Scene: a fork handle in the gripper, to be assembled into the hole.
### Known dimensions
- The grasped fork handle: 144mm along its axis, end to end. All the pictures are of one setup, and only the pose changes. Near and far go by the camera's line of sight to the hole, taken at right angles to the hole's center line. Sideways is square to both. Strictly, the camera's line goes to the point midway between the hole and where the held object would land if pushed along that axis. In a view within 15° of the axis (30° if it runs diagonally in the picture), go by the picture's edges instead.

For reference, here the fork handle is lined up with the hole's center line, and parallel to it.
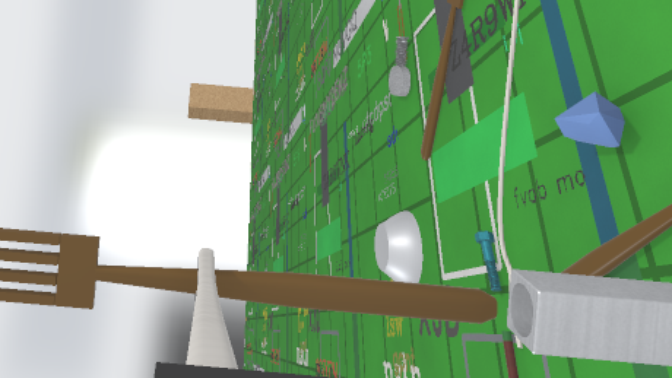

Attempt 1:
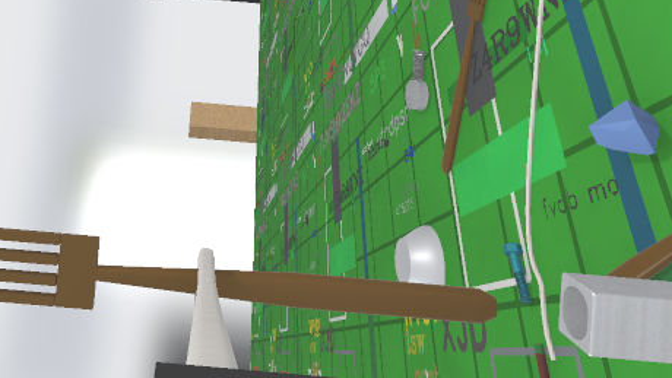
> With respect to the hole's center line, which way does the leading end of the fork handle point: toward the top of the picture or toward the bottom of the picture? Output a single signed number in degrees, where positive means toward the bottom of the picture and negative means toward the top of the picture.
0

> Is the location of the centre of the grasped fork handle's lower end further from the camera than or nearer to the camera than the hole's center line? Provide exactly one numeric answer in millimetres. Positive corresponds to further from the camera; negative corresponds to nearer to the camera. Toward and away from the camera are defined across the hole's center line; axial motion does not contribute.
-1

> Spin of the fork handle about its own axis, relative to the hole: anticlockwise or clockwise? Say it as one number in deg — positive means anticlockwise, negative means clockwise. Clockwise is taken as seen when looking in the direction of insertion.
0

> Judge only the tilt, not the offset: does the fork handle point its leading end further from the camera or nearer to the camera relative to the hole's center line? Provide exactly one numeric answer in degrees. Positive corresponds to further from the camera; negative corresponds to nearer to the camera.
0
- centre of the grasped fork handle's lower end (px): (494, 307)

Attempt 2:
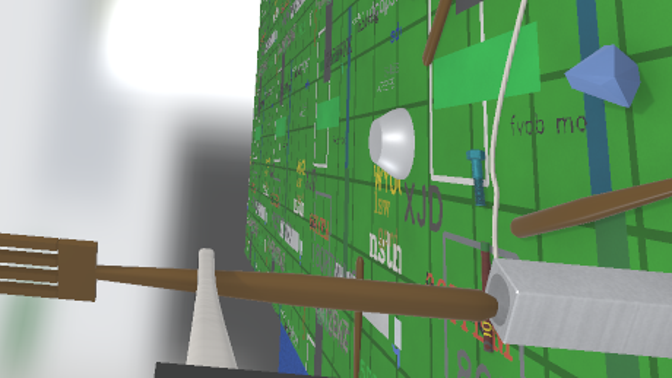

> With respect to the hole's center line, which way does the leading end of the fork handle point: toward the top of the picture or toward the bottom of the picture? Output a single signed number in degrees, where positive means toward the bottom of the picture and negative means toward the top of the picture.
0

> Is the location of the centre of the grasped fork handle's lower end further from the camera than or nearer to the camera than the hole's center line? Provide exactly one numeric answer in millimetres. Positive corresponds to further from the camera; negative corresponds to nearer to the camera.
2

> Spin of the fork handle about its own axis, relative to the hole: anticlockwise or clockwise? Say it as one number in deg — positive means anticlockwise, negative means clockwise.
-4

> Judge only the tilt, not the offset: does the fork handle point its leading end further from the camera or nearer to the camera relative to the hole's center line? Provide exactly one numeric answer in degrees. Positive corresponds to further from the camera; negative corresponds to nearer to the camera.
0
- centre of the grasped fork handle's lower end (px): (494, 306)

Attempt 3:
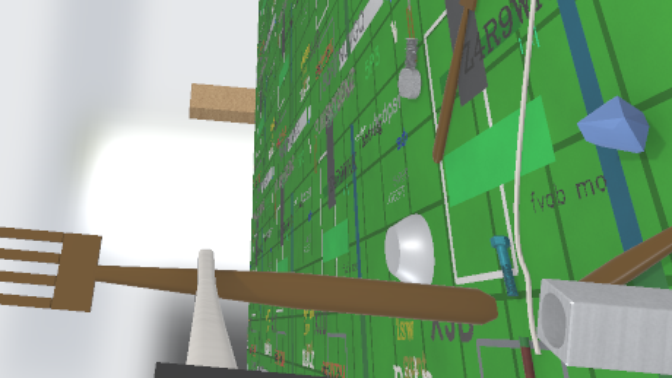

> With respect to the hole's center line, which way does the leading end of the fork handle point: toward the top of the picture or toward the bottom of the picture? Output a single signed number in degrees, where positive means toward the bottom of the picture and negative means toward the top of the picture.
0

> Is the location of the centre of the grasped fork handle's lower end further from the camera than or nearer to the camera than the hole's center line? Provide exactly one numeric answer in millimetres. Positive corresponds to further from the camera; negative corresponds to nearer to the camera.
2

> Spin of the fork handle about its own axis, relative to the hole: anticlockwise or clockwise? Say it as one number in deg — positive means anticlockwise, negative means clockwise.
29

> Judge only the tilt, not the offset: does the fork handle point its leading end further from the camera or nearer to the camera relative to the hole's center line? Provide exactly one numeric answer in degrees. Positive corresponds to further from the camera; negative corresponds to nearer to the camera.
0
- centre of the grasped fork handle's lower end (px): (494, 307)

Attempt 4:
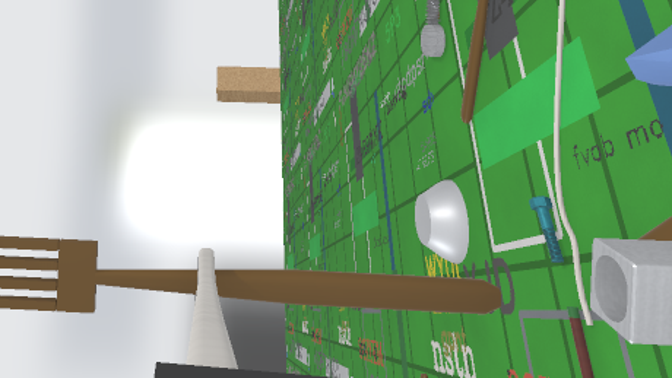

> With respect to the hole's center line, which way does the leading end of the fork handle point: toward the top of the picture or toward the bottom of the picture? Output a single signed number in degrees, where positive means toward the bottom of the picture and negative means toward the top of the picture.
0

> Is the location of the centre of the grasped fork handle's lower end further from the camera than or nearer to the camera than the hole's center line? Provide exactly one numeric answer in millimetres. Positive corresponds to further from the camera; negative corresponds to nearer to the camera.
33

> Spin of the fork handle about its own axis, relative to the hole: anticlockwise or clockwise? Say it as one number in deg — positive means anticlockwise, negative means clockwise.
2

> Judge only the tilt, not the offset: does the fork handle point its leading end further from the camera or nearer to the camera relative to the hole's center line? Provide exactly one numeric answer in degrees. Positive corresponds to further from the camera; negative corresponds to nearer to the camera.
1
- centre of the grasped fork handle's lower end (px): (498, 297)

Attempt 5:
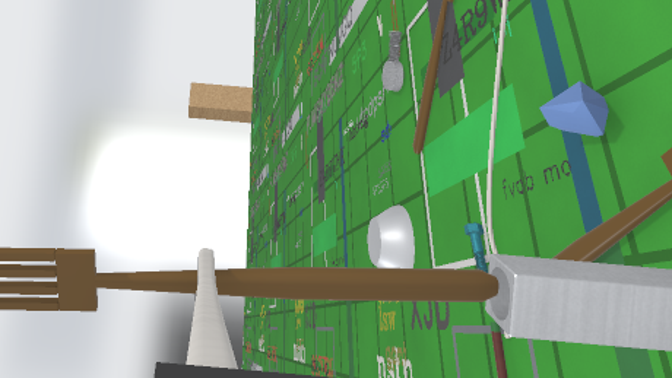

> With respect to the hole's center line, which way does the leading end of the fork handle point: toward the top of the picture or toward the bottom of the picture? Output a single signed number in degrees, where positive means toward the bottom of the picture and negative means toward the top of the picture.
-4

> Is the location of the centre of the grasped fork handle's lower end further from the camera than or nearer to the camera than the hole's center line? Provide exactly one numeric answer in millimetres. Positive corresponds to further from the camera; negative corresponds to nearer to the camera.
-1

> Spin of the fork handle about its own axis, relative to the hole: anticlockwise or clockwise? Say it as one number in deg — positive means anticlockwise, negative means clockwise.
-17
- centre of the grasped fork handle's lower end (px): (495, 285)

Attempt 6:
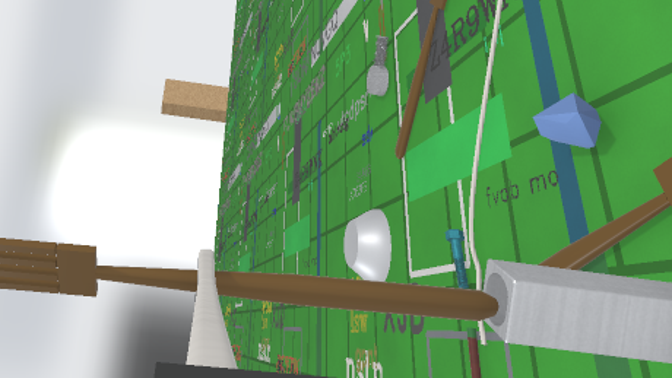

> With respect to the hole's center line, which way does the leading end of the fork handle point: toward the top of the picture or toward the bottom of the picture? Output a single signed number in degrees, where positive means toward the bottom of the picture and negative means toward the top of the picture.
-2

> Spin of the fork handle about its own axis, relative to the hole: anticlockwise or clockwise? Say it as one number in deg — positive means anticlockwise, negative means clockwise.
-30

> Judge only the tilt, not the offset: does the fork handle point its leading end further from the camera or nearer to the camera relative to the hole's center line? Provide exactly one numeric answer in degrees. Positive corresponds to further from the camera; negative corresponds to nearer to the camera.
-3
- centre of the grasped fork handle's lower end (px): (494, 306)

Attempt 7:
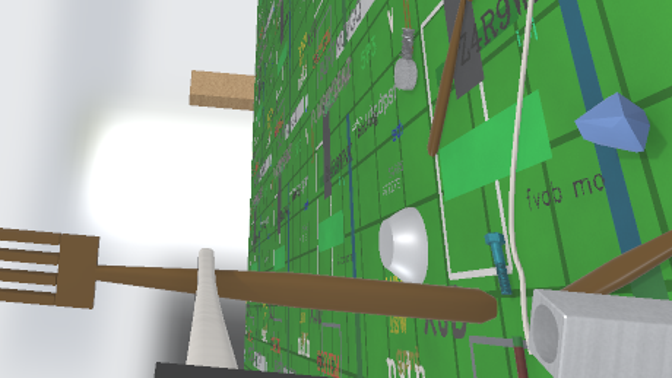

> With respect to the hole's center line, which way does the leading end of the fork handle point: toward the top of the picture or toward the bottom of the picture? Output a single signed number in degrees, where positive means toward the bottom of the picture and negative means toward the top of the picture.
0

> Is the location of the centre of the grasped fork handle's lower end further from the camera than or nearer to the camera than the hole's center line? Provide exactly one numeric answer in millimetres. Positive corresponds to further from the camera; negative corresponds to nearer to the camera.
9

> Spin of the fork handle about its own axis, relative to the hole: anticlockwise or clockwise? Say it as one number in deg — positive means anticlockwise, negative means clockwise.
1

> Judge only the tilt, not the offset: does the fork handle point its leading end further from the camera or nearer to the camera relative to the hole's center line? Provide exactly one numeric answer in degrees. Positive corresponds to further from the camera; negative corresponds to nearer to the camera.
0
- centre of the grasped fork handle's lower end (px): (494, 307)
